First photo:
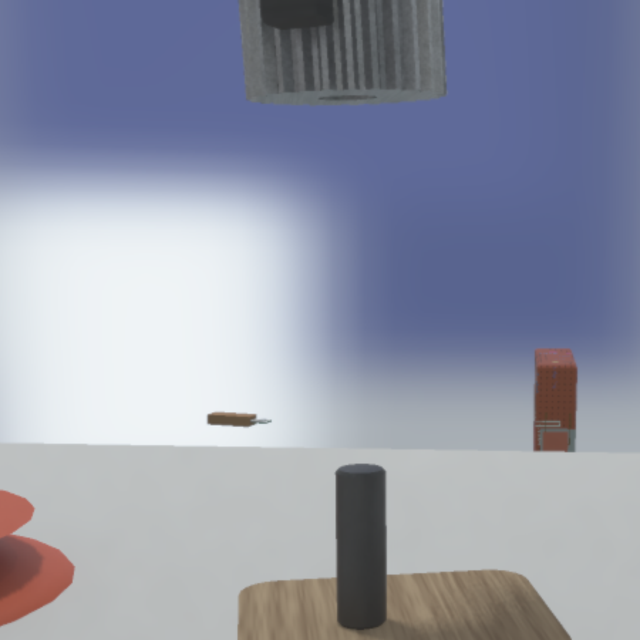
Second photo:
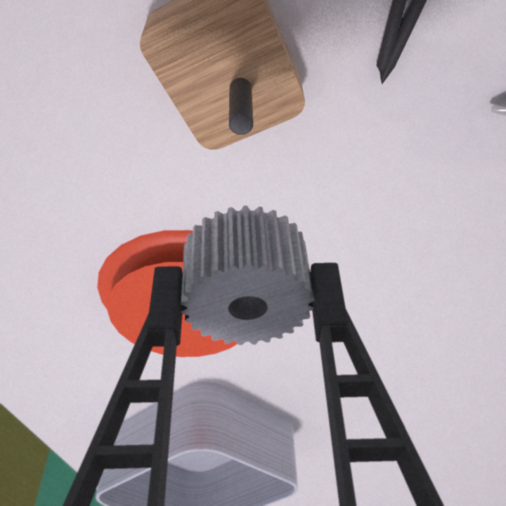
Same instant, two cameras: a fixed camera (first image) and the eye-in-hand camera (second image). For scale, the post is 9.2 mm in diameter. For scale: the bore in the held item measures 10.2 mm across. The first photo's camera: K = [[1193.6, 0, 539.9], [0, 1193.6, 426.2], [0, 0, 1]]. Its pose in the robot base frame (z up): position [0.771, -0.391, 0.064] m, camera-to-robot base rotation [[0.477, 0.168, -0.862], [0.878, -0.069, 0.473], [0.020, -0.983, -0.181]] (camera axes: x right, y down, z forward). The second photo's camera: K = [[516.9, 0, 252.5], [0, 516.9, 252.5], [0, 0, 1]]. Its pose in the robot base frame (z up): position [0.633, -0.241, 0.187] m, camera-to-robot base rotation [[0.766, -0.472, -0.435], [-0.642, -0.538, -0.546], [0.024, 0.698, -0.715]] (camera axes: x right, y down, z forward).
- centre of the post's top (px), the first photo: (360, 468)
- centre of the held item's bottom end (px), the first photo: (347, 97)
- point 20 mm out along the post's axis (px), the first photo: (360, 359)
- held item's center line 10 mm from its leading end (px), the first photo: (343, 37)
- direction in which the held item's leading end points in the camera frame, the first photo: [0.03, 0.98, 0.19]
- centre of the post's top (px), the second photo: (241, 125)
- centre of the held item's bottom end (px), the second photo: (245, 250)
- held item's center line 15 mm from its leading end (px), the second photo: (247, 292)
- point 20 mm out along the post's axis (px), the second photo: (241, 155)
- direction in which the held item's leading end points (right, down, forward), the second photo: [-0.05, -0.73, 0.68]
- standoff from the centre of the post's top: 65.3 mm
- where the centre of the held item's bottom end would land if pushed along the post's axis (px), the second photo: (242, 128)
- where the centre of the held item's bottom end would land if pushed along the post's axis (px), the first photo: (351, 468)

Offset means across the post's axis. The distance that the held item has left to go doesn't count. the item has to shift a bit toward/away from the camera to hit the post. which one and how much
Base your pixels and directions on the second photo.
toward, 1.7 mm

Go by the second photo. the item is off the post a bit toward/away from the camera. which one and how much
away, 1.7 mm

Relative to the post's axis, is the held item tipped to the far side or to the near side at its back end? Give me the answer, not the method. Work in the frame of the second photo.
far side

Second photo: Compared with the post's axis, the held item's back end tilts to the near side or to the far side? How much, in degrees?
3° to the far side

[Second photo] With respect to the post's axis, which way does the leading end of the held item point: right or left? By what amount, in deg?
1° left
